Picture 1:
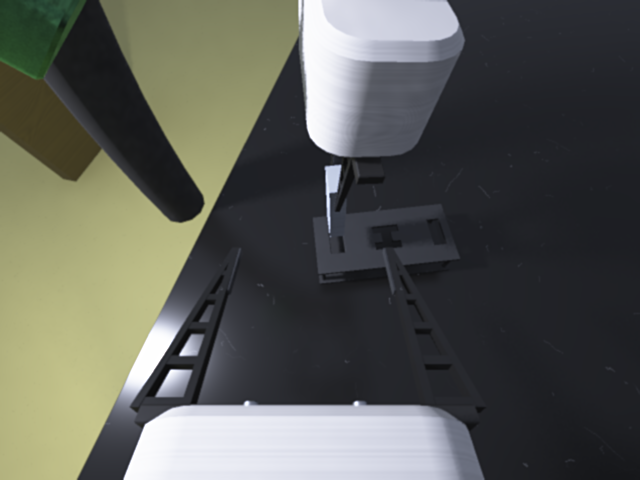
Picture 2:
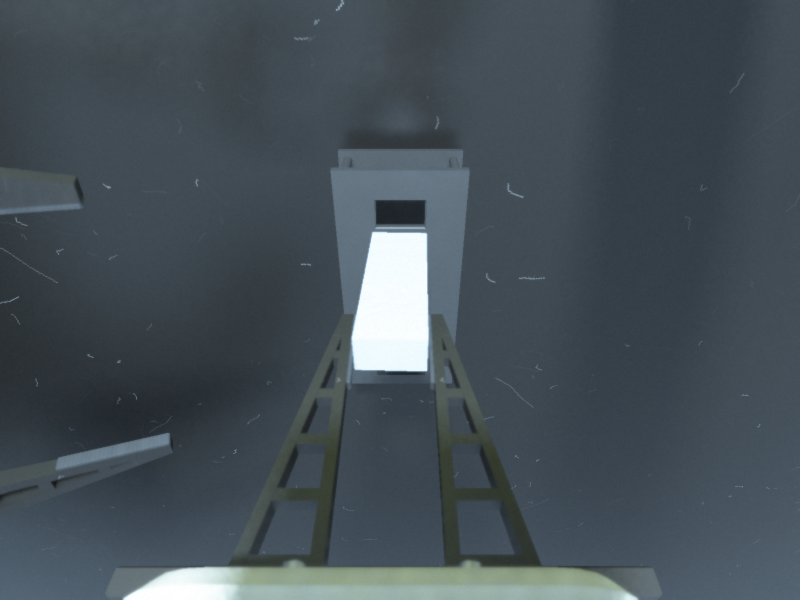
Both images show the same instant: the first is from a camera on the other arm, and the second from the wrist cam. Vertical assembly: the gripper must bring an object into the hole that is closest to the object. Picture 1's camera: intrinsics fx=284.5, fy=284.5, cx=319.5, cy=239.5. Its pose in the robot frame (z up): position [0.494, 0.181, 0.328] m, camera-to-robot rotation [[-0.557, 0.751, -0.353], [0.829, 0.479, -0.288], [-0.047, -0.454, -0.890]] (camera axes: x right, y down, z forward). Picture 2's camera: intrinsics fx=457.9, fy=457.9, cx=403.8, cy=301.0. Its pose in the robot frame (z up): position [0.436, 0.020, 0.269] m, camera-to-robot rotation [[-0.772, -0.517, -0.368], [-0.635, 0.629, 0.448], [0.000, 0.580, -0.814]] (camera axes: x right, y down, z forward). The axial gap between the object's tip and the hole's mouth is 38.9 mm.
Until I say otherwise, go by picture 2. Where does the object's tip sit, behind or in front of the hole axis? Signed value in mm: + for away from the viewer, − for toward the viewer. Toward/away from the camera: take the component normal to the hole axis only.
-1.7
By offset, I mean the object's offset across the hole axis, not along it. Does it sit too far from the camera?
No.
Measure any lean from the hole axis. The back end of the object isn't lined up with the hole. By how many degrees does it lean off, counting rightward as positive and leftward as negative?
-2°
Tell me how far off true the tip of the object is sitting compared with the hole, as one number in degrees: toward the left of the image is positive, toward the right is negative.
-2°
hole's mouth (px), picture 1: (337,242)
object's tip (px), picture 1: (335,225)
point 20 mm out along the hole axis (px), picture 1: (337,233)
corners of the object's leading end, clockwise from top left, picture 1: (327,215), (340,214), (344,235), (330,237)
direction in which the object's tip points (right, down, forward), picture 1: [0.04, 0.42, 0.90]
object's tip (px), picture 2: (399,246)
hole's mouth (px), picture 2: (400,214)
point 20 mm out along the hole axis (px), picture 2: (400,231)
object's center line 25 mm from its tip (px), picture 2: (397,273)
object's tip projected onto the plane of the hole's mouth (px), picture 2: (400,211)
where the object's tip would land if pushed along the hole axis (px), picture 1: (335,242)
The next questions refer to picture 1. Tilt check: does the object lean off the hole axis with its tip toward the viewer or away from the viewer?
away
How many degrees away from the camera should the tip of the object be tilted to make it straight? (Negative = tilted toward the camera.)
-2°
